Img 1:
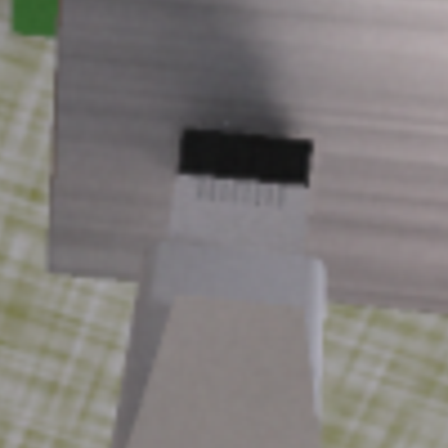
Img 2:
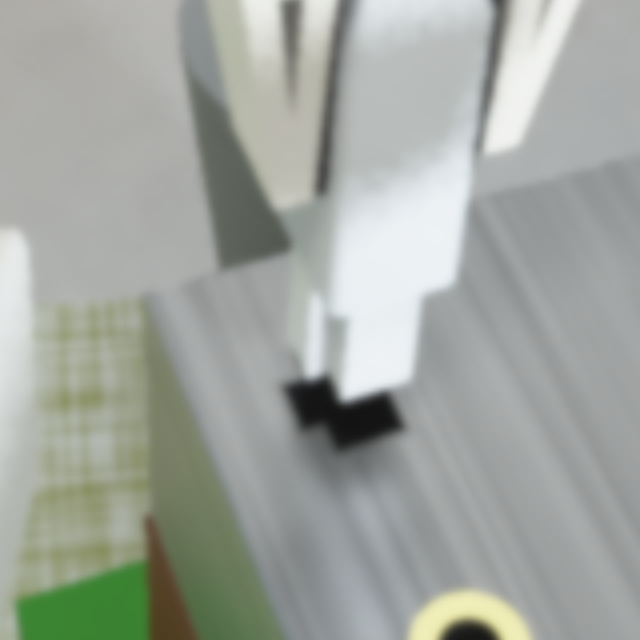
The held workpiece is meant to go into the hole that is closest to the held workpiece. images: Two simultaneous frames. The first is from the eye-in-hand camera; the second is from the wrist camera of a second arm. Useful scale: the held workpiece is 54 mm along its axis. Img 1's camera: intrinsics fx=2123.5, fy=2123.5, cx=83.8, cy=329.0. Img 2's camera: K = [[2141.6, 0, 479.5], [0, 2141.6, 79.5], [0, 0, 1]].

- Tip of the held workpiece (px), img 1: (239,211)
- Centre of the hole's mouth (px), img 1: (244,166)
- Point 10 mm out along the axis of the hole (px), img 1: (237,225)
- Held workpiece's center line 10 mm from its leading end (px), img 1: (232,273)
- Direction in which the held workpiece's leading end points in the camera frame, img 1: [0.11, -0.57, 0.81]
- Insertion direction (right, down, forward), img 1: [0.12, -0.58, 0.81]
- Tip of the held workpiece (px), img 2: (352,342)
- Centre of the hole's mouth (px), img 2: (348,390)
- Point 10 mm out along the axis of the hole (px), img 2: (354,327)
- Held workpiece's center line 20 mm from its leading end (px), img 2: (365,203)
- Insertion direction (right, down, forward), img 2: [-0.09, 0.68, 0.73]
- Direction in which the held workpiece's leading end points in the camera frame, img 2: [-0.10, 0.68, 0.72]
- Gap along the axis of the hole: 7.6 mm
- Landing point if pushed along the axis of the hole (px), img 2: (348,390)
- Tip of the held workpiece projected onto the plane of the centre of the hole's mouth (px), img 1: (243,166)
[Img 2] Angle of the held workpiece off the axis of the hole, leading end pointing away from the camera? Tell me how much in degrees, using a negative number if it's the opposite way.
0
